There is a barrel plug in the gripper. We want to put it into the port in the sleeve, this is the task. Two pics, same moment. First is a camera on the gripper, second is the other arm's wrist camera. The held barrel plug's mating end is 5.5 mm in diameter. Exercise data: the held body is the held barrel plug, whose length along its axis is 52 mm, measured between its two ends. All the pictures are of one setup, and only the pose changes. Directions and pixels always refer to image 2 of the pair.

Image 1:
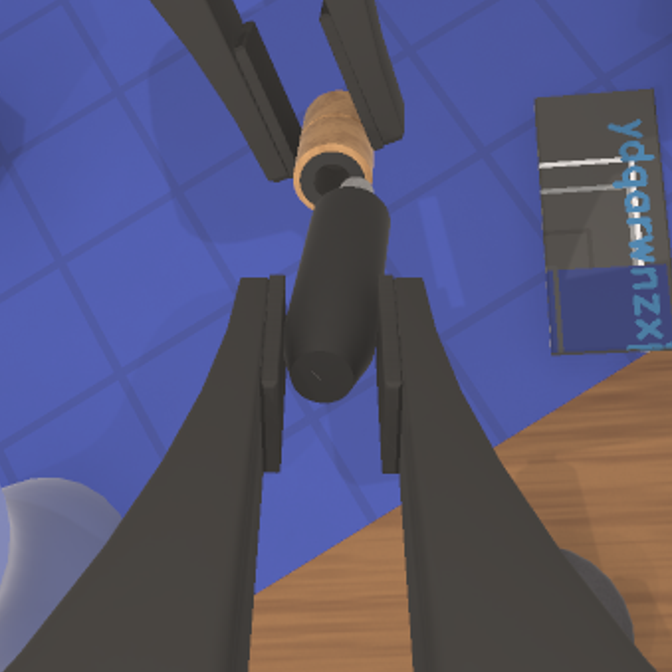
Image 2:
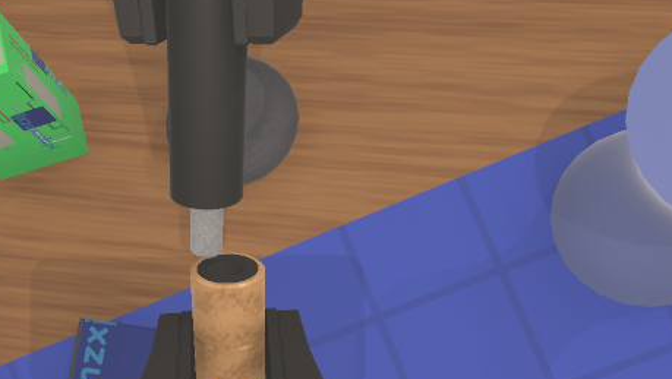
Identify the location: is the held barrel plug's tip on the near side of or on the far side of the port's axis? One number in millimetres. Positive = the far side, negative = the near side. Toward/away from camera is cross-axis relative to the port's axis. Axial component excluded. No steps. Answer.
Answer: +2

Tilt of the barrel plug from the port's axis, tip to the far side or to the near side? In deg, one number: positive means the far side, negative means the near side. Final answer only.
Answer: +1.1

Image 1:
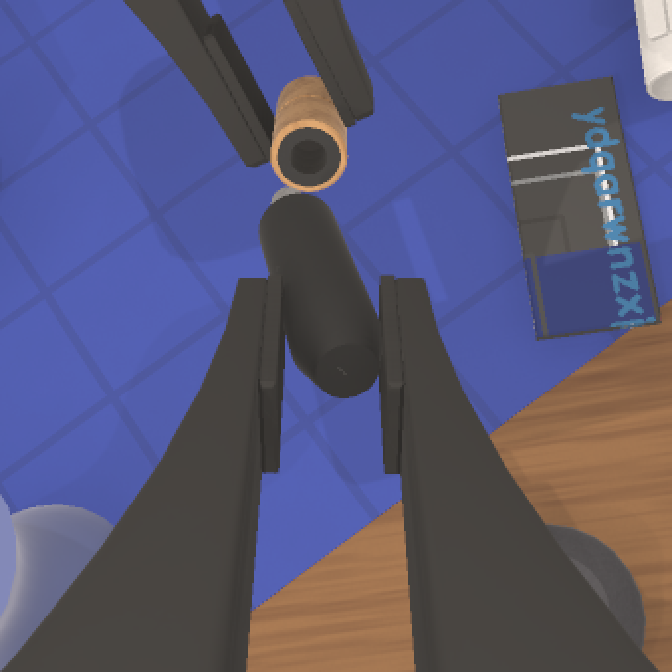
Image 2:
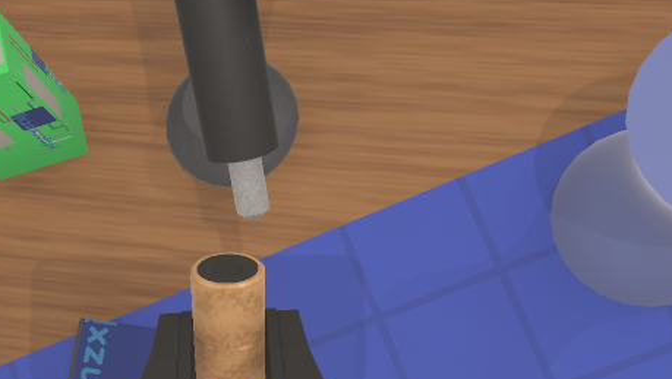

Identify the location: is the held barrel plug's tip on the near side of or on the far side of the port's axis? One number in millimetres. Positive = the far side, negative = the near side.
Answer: +2

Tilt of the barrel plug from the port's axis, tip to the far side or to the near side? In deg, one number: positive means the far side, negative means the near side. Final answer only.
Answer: -4.3

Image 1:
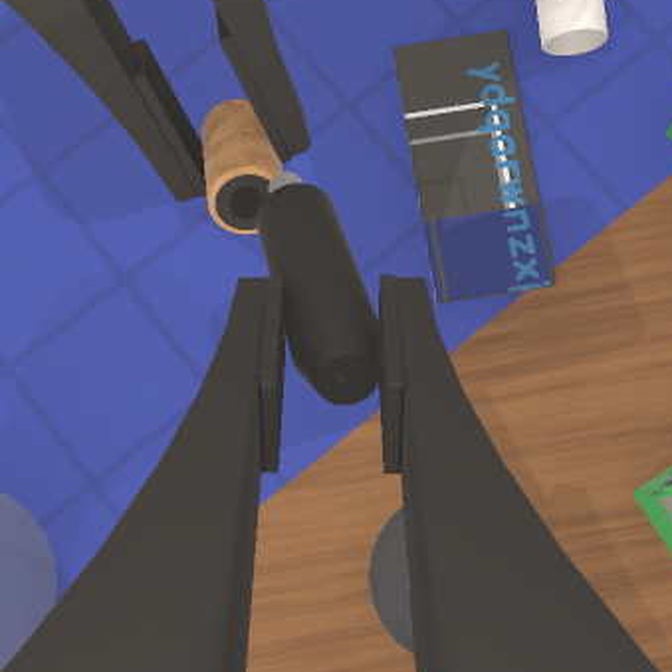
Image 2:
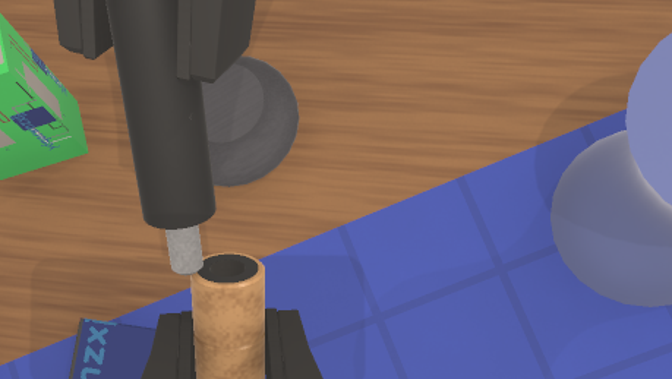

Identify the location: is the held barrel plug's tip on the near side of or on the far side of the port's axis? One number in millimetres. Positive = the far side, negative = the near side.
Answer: 0

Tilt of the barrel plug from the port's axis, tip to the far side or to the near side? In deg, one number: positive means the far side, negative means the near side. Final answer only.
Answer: +2.6
